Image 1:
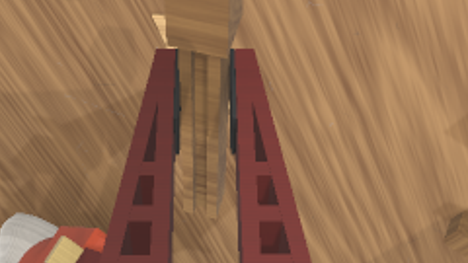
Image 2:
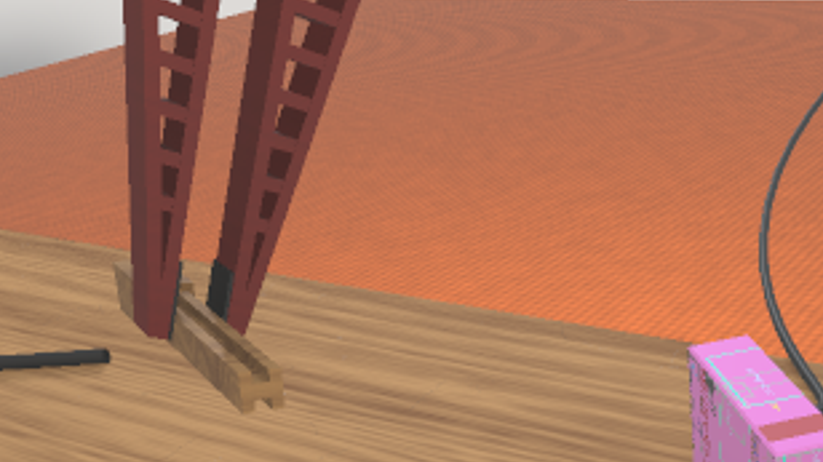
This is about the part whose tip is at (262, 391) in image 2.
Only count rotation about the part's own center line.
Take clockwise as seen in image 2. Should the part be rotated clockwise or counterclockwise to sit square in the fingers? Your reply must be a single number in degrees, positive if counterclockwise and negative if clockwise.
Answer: -16
